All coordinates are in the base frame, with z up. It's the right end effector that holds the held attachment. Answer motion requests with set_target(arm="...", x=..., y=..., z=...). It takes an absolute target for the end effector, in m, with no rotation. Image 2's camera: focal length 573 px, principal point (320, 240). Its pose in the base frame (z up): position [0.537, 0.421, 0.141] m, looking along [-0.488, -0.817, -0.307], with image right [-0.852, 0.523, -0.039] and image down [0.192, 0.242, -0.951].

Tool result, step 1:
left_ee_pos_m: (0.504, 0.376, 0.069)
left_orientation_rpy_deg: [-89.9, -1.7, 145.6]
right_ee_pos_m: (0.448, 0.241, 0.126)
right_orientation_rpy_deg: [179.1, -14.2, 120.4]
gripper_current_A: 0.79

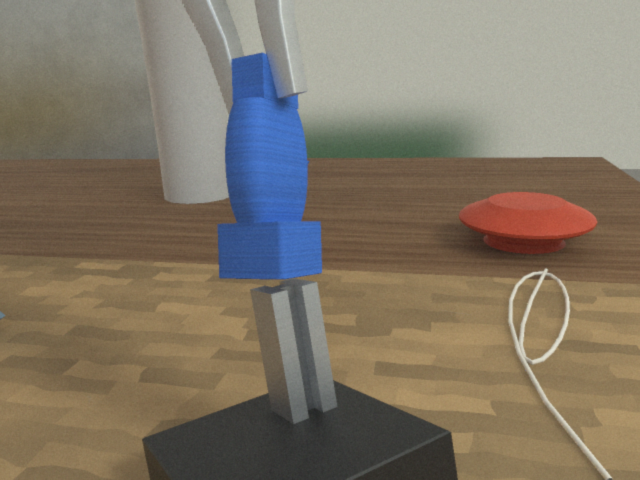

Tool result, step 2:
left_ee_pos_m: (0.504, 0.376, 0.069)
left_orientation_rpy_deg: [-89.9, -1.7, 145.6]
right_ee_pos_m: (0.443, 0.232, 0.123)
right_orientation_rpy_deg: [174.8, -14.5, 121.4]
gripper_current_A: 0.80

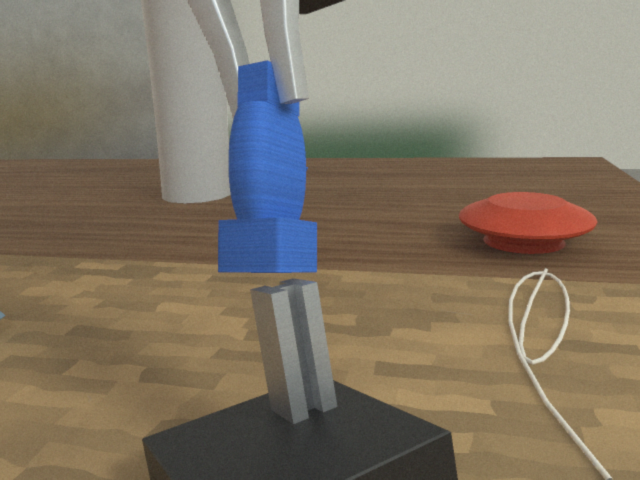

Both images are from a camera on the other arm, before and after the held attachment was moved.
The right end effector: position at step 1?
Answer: (0.448, 0.241, 0.126)

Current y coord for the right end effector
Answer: 0.232 m

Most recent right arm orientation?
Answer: [174.8, -14.5, 121.4]

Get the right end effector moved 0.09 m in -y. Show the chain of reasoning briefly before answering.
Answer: Now at (0.443, 0.232, 0.123)
Move by (0.000, -0.090, 0.000)
x: 0.443 + 0.000 = 0.443
y: 0.232 - 0.090 = 0.142
z: 0.123 + 0.000 = 0.123
Answer: set_target(arm="right", x=0.443, y=0.142, z=0.123)
